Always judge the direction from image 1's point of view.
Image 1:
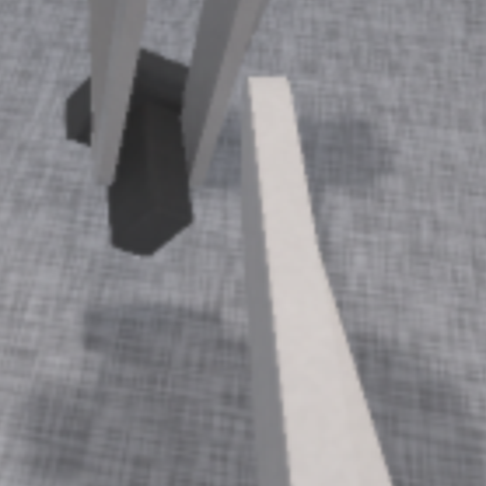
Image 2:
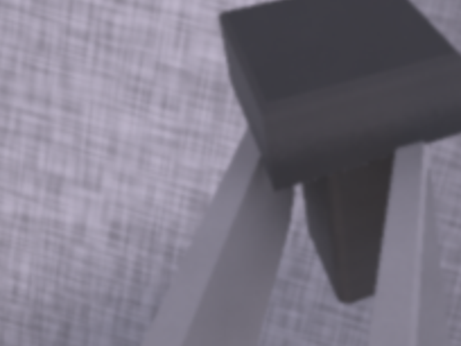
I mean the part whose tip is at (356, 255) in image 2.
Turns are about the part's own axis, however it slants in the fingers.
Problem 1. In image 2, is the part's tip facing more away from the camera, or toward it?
Away
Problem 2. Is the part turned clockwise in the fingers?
Yes
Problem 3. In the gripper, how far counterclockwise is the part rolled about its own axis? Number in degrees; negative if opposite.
-27
